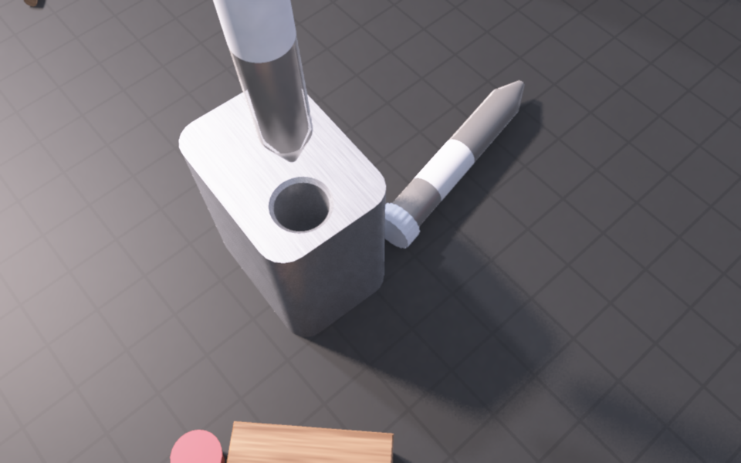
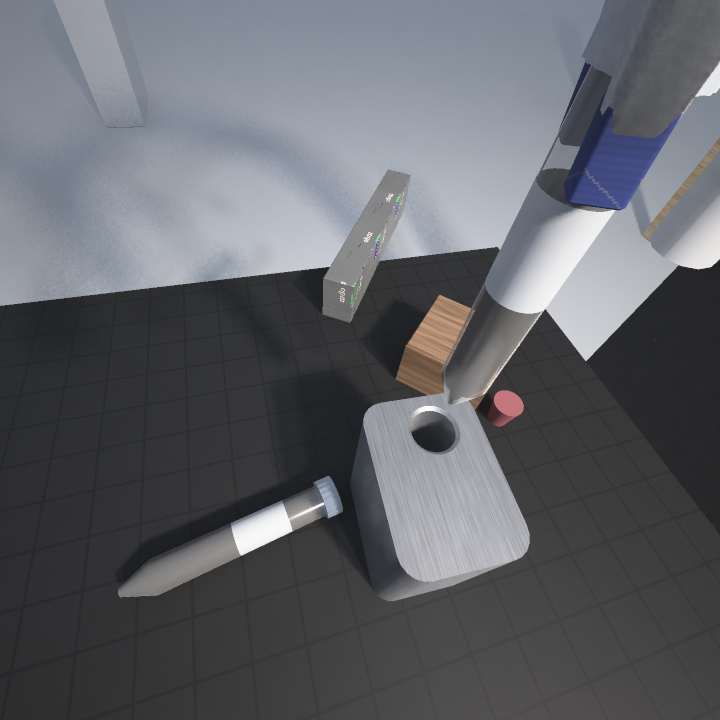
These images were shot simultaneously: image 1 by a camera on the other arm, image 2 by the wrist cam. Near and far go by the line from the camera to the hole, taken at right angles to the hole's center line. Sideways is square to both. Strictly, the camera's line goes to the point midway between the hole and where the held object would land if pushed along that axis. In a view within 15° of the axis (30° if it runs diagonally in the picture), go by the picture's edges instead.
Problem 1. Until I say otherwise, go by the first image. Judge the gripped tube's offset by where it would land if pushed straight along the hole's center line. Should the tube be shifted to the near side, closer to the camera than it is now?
Yes
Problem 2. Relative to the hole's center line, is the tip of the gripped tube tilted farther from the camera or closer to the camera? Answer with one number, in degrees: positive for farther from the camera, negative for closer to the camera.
1
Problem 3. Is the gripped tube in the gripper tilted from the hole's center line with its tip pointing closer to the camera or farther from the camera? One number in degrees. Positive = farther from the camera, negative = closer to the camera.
1
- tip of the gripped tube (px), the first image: (291, 156)
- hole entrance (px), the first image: (301, 204)
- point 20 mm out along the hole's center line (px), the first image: (294, 174)
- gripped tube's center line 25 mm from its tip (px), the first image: (279, 109)
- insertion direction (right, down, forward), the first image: [0.01, 0.46, 0.89]
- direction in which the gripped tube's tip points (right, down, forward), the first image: [0.03, 0.43, 0.90]
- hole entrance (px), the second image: (434, 429)
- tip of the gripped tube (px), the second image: (451, 400)
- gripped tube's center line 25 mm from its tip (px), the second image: (475, 359)
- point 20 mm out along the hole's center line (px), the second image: (446, 406)
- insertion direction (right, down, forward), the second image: [-0.08, 0.59, 0.80]
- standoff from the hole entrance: 27.6 mm
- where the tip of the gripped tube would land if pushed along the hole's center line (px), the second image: (433, 432)
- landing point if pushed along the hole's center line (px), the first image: (300, 200)
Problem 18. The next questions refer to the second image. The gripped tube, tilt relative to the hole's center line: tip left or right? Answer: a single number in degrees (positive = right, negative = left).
-1
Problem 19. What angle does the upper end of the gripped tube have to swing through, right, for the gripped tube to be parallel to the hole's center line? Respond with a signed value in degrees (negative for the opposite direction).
-1
